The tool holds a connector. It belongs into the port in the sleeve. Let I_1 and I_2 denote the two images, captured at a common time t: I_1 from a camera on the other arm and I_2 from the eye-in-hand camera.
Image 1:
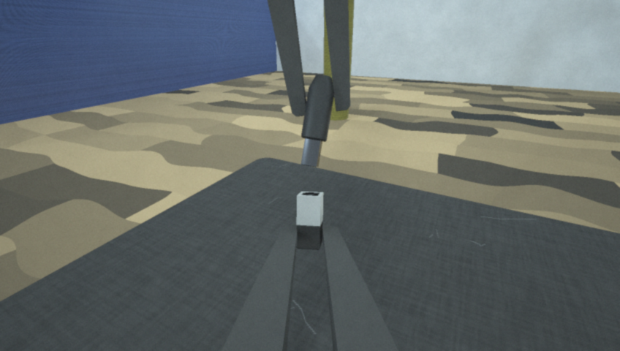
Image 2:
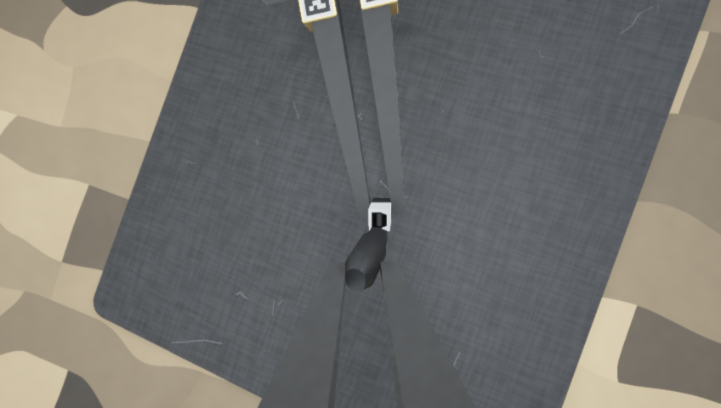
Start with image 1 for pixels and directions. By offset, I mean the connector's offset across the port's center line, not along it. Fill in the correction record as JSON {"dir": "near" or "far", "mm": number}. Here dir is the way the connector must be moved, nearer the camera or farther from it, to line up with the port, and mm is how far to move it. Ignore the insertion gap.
{"dir": "near", "mm": 3}
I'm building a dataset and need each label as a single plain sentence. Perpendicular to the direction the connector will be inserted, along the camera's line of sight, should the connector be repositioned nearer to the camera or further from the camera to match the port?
It should be repositioned nearer to the camera.
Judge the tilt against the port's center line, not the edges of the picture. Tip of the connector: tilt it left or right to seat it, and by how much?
Right by 8.4°
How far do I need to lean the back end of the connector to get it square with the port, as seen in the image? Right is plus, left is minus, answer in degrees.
-8.4°
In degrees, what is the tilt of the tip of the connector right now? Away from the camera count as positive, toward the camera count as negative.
-2.4°
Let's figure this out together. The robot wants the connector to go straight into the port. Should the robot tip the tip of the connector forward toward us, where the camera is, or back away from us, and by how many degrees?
Back away from us, 2.4 degrees.
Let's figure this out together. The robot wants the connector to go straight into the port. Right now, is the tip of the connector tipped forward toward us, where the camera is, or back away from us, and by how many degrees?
Forward toward us, 2.4 degrees.
